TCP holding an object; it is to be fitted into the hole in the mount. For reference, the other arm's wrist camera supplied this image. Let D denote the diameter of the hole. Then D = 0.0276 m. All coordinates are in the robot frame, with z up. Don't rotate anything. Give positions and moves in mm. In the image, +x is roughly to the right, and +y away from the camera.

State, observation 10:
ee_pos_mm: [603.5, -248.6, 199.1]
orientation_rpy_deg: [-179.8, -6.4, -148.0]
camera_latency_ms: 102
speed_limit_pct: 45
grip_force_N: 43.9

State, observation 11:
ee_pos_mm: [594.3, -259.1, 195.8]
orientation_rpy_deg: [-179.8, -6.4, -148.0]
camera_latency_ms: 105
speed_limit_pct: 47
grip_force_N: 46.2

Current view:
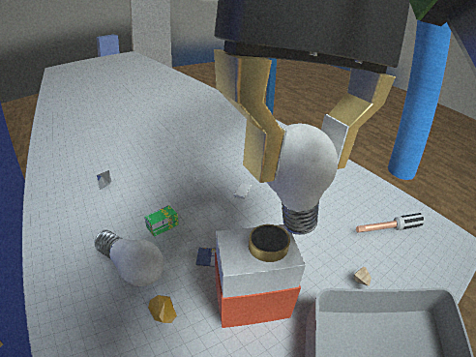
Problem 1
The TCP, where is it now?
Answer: [594.3, -259.1, 195.8]
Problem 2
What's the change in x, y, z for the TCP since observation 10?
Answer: [-9.2, -10.5, -3.3]
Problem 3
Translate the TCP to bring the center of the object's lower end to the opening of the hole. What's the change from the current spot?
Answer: [-21.0, -7.1, -11.5]
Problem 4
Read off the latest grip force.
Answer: 46.2 N
